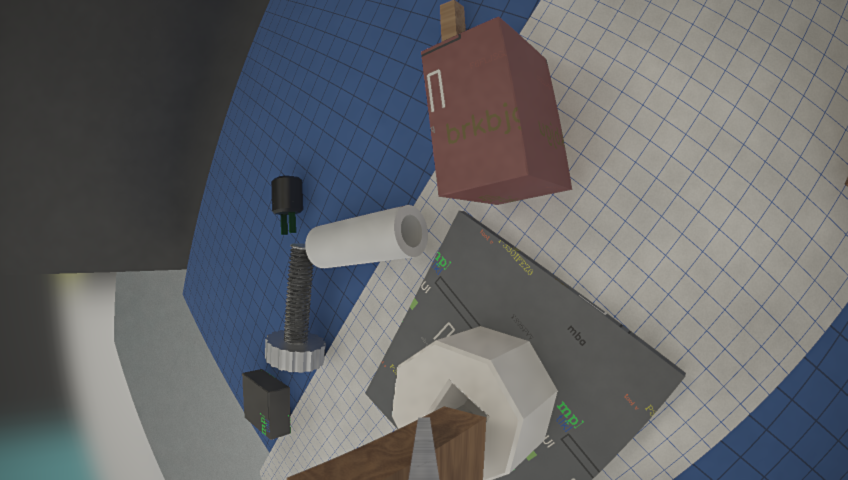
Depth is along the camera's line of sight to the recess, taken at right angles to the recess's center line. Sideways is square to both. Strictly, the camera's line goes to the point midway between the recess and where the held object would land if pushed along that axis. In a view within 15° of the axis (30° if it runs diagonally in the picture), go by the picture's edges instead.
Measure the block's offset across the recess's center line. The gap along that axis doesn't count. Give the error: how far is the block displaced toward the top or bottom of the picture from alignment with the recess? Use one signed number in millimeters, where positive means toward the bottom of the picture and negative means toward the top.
+12 mm
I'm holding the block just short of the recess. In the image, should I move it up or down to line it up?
up
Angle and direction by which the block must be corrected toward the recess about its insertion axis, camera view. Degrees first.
32° clockwise
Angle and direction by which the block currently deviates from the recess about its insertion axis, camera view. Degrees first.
32° counterclockwise
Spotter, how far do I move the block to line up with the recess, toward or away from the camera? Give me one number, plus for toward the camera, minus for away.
-7 mm
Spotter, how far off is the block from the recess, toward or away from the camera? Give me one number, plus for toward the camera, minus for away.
+7 mm
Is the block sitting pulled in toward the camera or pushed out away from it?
Pulled in toward the camera, 7 mm.
